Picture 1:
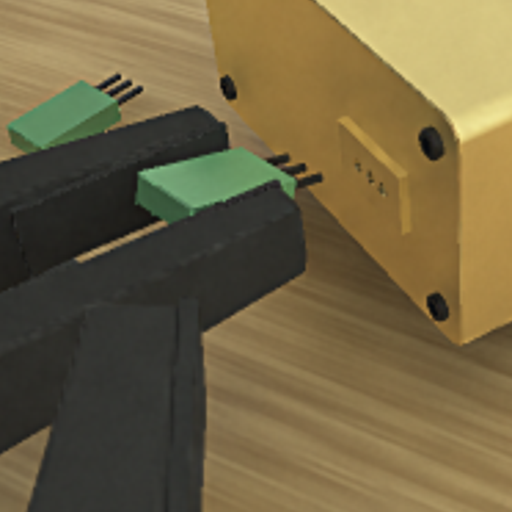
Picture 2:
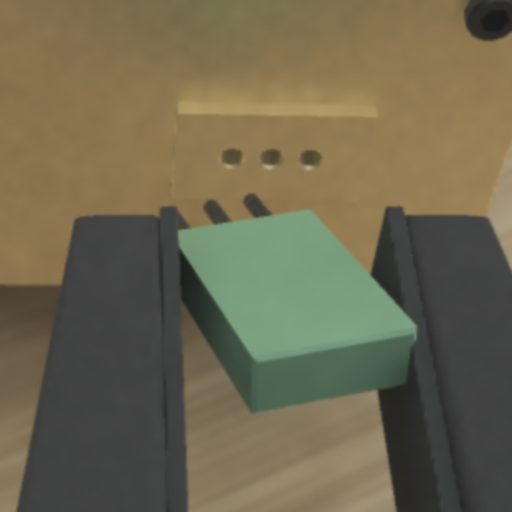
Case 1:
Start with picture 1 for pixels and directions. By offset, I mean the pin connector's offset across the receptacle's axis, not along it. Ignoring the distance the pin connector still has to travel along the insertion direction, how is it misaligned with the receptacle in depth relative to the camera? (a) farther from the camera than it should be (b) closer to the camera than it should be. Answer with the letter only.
a
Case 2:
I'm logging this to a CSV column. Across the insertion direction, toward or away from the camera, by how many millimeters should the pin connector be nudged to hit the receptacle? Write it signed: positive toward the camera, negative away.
3
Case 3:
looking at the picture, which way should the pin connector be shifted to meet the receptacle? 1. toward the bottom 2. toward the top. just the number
1
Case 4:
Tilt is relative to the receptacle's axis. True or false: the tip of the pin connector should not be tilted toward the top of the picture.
False
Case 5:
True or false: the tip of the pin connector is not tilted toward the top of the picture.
True
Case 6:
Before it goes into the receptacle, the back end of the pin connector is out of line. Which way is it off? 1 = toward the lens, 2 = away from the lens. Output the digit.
1
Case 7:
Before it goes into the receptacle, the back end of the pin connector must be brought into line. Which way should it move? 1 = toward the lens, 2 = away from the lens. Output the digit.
2
